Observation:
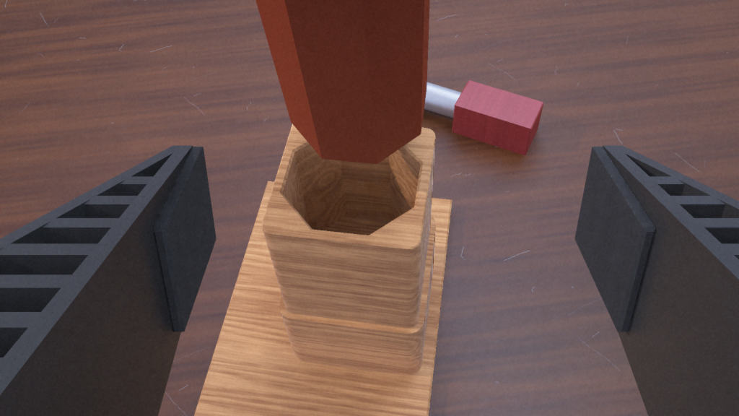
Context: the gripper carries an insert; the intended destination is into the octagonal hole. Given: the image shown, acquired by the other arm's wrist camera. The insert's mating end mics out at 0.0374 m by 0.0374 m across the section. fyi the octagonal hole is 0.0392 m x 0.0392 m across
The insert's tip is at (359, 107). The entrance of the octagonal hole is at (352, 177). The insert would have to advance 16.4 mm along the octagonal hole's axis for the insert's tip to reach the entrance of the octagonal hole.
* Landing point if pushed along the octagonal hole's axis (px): (362, 145)
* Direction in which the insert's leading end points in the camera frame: [0.05, 0.43, 0.90]
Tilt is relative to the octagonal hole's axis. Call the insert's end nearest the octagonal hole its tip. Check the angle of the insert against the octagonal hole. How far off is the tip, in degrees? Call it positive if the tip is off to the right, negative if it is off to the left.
+2°
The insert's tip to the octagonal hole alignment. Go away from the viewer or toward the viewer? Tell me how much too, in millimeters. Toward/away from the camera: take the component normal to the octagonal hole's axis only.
12 mm toward
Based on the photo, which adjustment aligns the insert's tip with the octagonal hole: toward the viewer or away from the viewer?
Toward
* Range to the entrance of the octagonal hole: 20.3 cm
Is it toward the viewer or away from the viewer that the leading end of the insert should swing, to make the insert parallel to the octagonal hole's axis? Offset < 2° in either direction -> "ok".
Toward
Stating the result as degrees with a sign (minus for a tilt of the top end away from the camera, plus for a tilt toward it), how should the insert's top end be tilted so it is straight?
-11°
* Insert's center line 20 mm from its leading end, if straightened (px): (355, 54)
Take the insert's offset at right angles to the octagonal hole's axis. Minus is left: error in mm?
4 mm
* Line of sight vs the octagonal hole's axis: 39°
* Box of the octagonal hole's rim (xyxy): [284, 127, 419, 233]
